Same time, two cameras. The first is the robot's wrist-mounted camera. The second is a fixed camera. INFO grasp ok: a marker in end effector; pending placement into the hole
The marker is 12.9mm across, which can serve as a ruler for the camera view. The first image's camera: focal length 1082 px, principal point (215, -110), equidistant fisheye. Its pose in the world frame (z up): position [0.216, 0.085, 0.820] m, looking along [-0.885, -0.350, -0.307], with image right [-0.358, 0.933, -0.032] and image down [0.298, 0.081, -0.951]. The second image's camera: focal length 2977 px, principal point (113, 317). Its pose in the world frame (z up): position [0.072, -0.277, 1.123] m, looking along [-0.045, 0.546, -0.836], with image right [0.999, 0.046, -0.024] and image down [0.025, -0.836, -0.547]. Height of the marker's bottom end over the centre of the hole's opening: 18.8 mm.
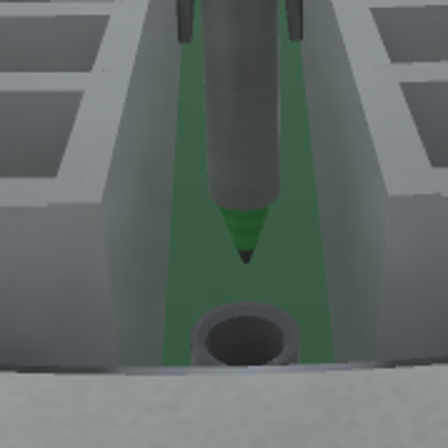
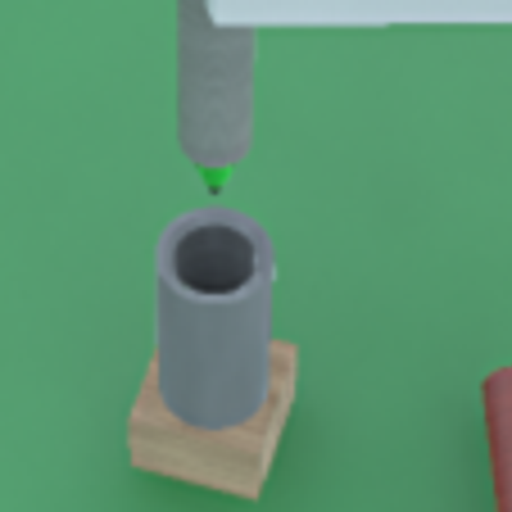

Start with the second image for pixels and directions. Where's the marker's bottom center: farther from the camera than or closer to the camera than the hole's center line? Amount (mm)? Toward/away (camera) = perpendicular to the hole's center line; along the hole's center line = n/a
0.5 mm farther
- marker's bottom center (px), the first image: (246, 261)
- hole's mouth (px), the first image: (245, 335)
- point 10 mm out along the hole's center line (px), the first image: (244, 297)
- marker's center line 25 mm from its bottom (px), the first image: (243, 149)
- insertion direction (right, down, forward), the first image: [0.03, 0.95, 0.31]
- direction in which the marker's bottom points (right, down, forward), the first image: [0.03, 0.95, 0.31]
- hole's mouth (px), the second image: (214, 255)
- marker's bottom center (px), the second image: (214, 192)
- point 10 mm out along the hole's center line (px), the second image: (214, 223)
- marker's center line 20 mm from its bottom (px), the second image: (215, 124)
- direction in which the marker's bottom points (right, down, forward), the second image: [0.02, 0.55, 0.84]
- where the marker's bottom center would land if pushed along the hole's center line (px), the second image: (214, 252)
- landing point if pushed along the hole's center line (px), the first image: (247, 335)
